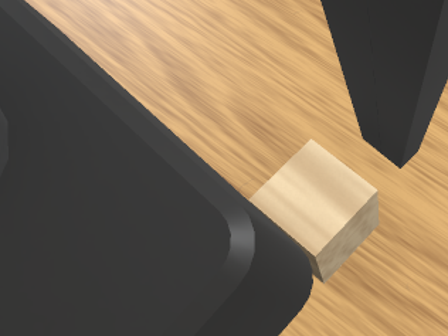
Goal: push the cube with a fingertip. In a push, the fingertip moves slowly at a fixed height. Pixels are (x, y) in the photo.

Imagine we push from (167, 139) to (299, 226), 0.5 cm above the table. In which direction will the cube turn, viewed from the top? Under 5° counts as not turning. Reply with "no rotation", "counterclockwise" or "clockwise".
counterclockwise
